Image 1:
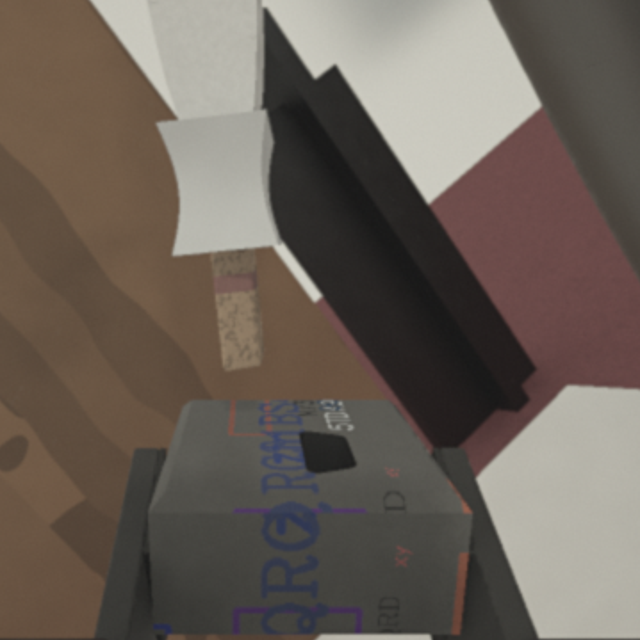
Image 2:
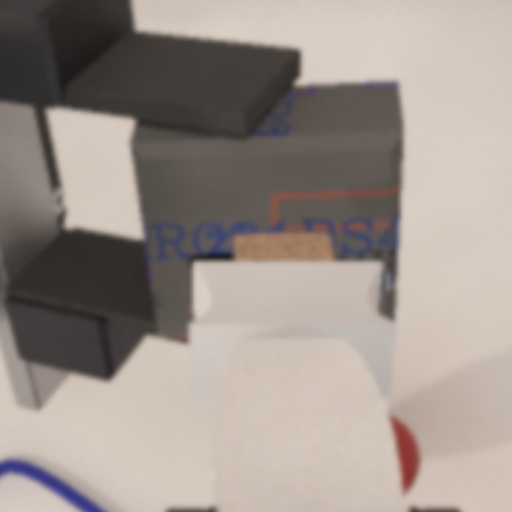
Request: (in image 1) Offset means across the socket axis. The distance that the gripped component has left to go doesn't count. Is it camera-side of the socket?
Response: No.

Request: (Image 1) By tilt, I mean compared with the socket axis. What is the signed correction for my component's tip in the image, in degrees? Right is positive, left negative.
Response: -6°

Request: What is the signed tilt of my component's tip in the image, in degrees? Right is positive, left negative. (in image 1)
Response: 6°

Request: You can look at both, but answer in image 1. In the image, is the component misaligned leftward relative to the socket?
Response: Yes

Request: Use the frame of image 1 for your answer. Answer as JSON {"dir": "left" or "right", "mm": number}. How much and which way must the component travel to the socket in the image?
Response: {"dir": "right", "mm": 11}

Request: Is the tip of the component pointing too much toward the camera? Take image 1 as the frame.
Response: Yes
